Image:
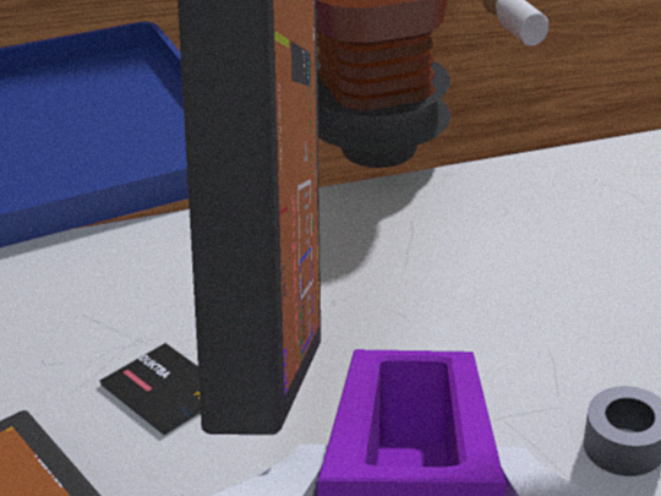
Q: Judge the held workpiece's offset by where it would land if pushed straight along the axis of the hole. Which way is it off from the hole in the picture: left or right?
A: Left
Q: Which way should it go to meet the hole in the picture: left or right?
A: Right
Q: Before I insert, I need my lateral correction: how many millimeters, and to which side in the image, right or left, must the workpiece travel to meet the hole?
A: 26.1 mm, right
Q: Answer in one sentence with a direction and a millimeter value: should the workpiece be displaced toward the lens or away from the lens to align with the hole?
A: It should be displaced 9.3 mm toward the lens.
